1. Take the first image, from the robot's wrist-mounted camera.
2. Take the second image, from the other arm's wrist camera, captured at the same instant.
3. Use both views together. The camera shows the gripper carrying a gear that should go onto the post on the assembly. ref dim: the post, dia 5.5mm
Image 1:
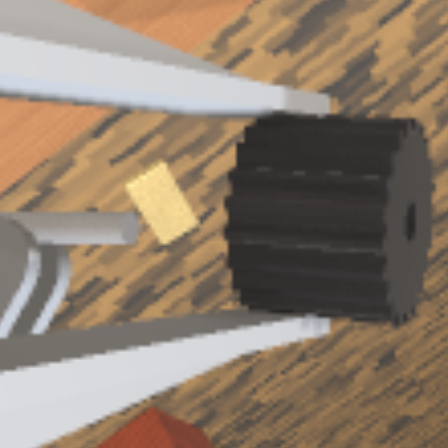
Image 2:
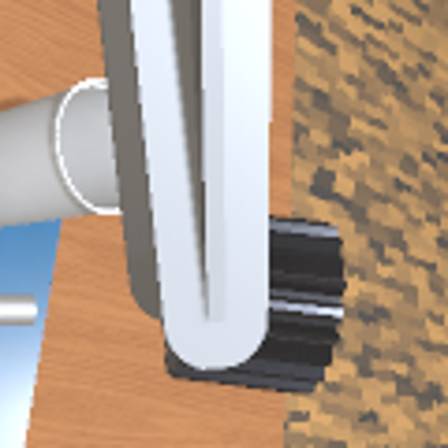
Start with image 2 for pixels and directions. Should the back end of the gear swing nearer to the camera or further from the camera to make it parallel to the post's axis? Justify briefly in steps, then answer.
Leading end at [180, 292]
20 mm back along its center line: [294, 306]
If it were straight, that would be at [293, 292]
The difference has a component of 1.2 px nearer to the camera
At about 1.73 px/mm, that's 1.2 / 1.73 = 0.7 mm
Its back end leans asin(0.7 / 20) = 2° that way, so its leading end points further from the camera
So: Further

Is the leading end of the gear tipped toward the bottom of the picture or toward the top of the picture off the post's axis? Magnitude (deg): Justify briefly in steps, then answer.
Leading end at [180, 292]
20 mm back along its center line: [294, 306]
If it were straight, that would be at [293, 292]
The difference has a component of 13.8 px toward the bottom of the picture
At about 5.59 px/mm, that's 13.8 / 5.59 = 2.5 mm
Its back end leans asin(2.5 / 20) = 7° that way, so its leading end points toward the top of the picture
So: 7 deg up

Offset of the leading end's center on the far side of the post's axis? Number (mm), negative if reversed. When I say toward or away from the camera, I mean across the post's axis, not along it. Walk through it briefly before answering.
Image 2: leading end at [180, 292], post at [34, 310]
Image 1: leading end at [262, 211], post at [130, 228]
Let g be the gap along the axis, d the offset away from image 2's camera, and s the offset downward in image 2
s ≈ -3.2 mm
In image 2 it looks 26.0 mm out along the axis: 1.0 g - 0.07 d = 26.0
In image 1 it looks -3.0 mm across the axis (down is positive): -0.98 d + 0.18 s = -3.0
Solving: g = 26.2 mm, d = 2.5 mm
So: 2.5
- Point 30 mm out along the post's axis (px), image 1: [291, 231]
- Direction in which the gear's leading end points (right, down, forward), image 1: [-0.94, -0.06, 0.32]
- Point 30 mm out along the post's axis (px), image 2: [205, 310]
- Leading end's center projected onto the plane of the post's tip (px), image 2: [33, 292]
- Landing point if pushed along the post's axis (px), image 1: [121, 210]

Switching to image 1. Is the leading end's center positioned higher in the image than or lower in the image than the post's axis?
Higher

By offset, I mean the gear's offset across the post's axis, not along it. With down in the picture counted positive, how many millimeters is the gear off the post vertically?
-3.0 mm
